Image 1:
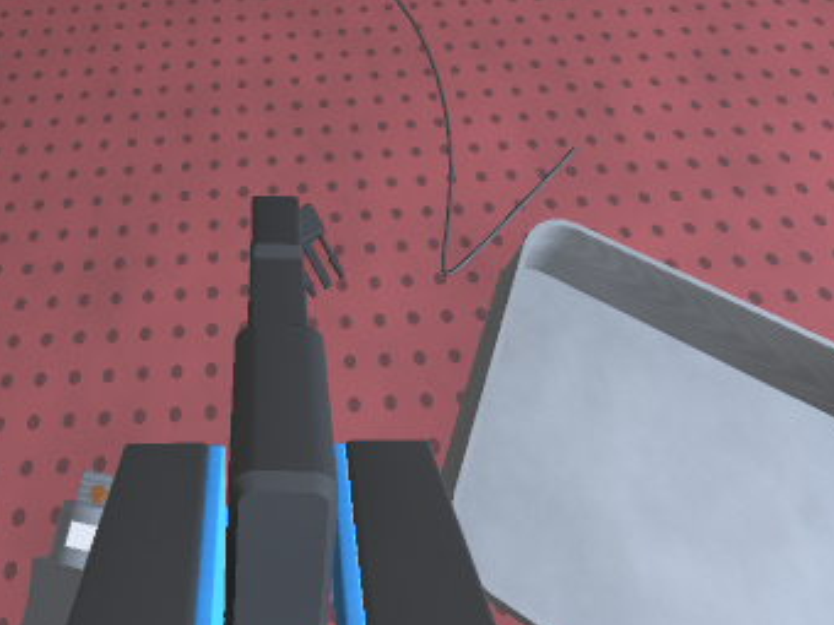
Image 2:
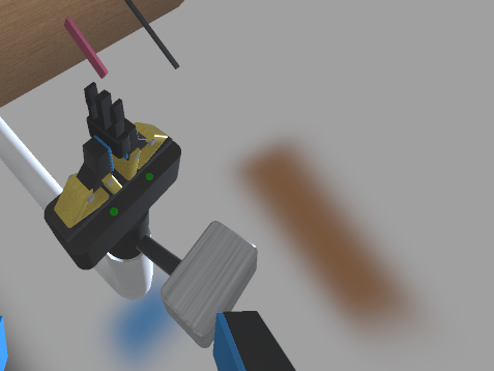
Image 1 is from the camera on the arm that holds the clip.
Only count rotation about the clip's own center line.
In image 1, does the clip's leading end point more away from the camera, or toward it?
away
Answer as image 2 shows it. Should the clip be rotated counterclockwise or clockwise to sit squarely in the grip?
clockwise
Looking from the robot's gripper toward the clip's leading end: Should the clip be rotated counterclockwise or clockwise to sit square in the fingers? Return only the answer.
counterclockwise
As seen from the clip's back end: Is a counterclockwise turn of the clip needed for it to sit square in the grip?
yes
